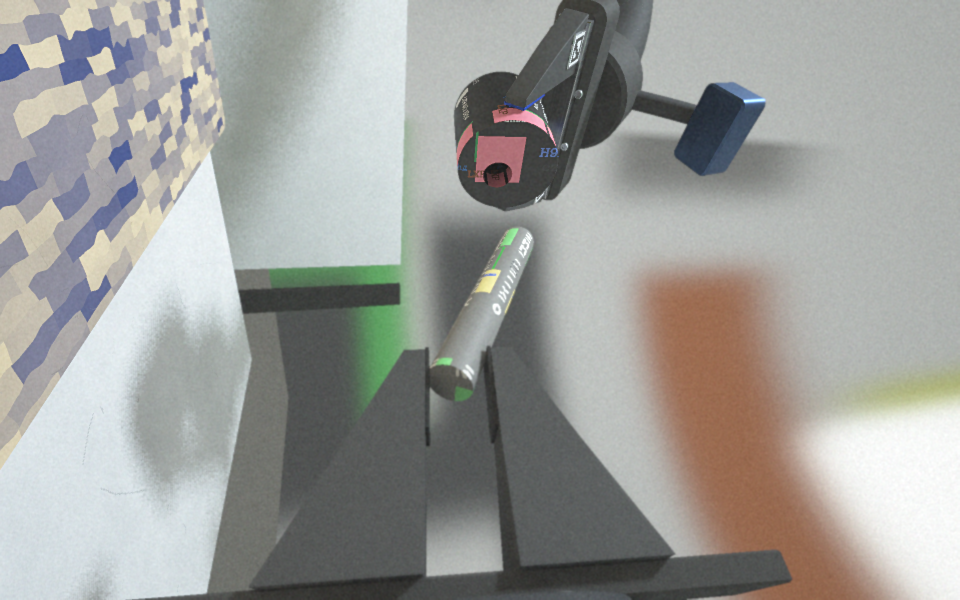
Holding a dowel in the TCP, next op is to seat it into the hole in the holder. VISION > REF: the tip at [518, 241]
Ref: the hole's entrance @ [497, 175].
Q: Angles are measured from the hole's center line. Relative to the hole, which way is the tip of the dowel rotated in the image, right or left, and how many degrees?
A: Right, 17 degrees
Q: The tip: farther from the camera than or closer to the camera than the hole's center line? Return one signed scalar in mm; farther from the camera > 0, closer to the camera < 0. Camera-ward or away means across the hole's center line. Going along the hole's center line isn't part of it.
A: -8.7
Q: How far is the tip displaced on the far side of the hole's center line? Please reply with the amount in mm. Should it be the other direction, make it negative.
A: -8.7
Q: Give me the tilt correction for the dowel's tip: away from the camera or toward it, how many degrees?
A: Toward the camera, 20°
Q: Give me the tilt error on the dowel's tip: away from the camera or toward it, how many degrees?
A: Away from the camera, 20°
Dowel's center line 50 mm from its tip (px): [487, 305]
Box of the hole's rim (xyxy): [482, 162, 512, 187]
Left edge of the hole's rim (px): [483, 178]
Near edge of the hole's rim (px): [495, 162]
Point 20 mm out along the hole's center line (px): [501, 198]
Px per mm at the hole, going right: 1.9
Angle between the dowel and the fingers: 26°
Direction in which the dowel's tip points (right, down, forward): [0.28, -0.54, 0.79]
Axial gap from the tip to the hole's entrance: 60.7 mm
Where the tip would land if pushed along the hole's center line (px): [502, 159]
